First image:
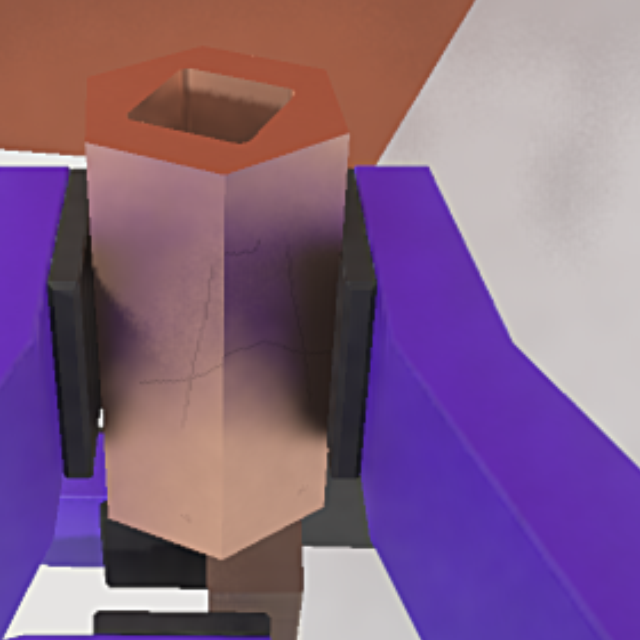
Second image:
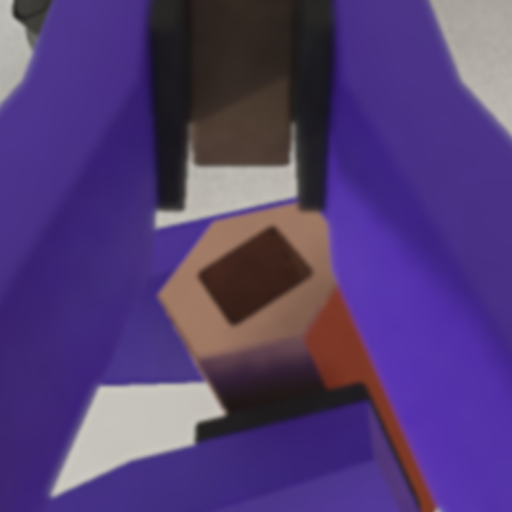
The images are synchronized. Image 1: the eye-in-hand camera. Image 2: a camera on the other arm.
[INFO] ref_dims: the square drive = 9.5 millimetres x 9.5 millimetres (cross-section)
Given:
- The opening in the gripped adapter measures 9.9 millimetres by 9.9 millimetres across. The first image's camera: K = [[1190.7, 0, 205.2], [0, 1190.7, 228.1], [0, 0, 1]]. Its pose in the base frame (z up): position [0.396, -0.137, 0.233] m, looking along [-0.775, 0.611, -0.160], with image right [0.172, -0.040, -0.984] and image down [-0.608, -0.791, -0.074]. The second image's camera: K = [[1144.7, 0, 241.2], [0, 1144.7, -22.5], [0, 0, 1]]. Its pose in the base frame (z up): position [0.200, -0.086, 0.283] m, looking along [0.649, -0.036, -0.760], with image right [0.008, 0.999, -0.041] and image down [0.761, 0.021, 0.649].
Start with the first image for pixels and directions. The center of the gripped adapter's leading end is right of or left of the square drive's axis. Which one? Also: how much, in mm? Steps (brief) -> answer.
Leading end at [212, 471], square drive at [254, 547]
Gap along the axis ≈ 14.4 mm
Pushed straight on, it lands at [213, 535]
Its miss has a component of 41.5 px left
Scale that way ≈ 9.97 px/mm
Offset = 41.5 / 9.97 = 4.2 mm
=> Left, 4.2 mm

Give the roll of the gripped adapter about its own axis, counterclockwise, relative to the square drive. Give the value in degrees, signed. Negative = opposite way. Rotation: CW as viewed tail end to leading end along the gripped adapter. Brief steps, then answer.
Across its leading end, its midline runs from [114, 438] to [316, 506]
Matched to the square drive, that would run from [100, 471] to [323, 471]
So it's rolled about 26° clockwise
=> -26

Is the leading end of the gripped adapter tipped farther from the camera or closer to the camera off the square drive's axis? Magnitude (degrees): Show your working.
Leading end at [212, 471]
30 mm back along its center line: [212, 186]
If it were straight, that would be at [207, 281]
The difference has a component of 110.7 px farther from the camera
At about 10.65 px/mm, that's 110.7 / 10.65 = 10.4 mm
Its tail end leans asin(10.4 / 30) = 20° that way, so its leading end points closer to the camera
=> Closer, 20°

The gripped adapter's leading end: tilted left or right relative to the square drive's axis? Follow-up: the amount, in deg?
0°

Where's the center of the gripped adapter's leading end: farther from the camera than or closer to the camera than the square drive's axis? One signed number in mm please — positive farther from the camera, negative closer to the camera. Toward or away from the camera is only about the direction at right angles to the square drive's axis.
1.1

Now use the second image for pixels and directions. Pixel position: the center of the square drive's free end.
[241, 135]

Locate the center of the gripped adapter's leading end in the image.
[253, 273]

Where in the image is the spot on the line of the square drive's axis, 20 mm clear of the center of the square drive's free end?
[241, 284]

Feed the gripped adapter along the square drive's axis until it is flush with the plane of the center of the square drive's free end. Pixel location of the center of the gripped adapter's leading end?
[254, 162]

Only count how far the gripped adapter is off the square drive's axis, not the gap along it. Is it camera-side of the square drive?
Yes.

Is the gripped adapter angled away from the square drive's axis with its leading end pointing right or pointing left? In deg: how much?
Left, 20°
